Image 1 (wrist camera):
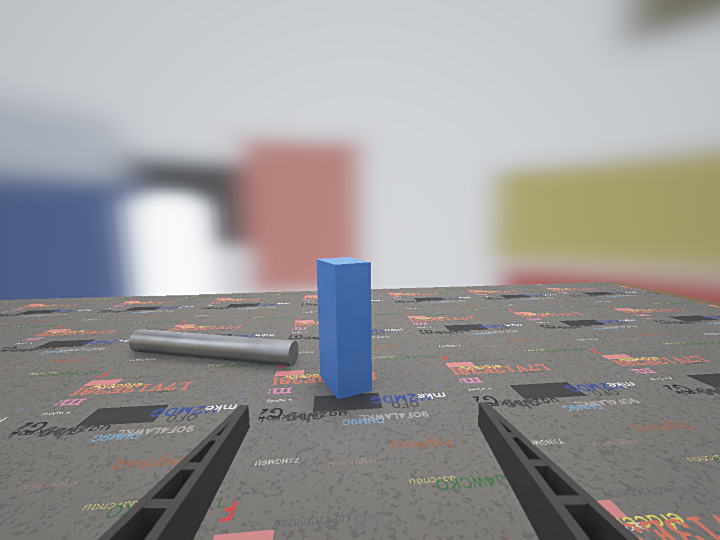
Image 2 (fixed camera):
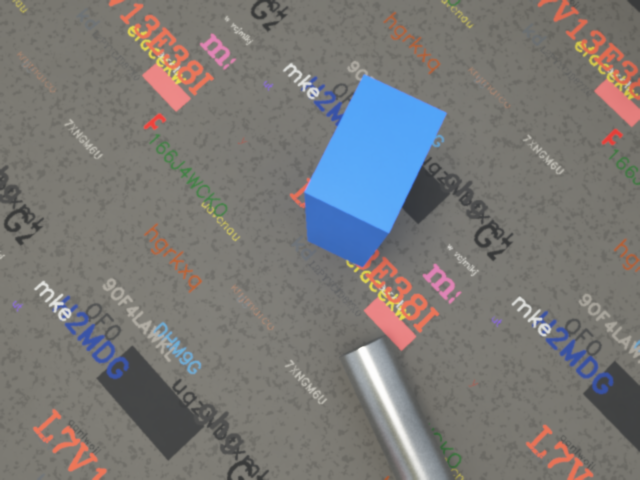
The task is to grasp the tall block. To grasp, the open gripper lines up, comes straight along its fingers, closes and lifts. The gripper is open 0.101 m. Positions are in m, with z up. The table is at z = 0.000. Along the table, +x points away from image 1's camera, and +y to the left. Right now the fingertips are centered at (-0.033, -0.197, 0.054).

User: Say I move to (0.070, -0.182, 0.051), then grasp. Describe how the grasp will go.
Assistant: The fingers miss it, and close on air.
